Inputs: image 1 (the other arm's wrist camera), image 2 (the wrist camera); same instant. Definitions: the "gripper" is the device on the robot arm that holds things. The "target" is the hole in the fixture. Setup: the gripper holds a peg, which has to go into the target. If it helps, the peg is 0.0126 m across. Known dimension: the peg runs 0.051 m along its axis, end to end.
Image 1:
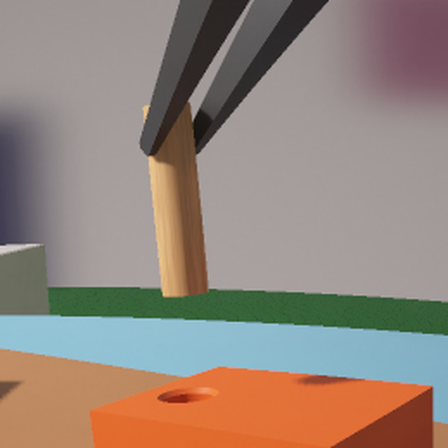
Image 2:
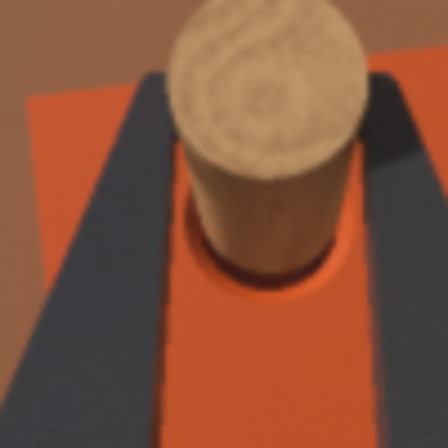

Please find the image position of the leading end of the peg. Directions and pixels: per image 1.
[185, 293]
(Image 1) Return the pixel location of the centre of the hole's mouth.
[188, 394]
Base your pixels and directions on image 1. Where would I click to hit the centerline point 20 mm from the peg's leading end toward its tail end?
[178, 220]
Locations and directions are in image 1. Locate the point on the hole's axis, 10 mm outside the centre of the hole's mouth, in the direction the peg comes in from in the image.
[184, 360]
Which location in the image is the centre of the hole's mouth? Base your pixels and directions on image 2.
[269, 218]
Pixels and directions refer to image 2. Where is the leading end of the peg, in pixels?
[270, 202]
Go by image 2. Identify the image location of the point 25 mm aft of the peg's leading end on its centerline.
[269, 152]
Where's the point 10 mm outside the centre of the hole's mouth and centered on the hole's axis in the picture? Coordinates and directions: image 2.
[269, 202]
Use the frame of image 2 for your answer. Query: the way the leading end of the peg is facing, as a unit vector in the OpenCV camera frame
[0.00, 0.20, 0.98]
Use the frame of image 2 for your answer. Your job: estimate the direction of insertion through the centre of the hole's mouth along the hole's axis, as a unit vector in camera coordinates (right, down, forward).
[0.00, 0.22, 0.98]
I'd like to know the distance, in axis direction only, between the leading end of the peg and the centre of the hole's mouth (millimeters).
28.7
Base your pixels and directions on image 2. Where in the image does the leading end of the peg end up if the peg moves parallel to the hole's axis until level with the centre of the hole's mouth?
[270, 248]
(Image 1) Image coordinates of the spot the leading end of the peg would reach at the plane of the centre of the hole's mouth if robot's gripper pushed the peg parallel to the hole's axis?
[195, 396]
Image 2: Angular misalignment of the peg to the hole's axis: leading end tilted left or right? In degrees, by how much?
0°
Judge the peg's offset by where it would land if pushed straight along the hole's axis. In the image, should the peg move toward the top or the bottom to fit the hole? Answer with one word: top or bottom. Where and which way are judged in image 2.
top
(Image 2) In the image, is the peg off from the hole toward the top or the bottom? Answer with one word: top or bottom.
bottom
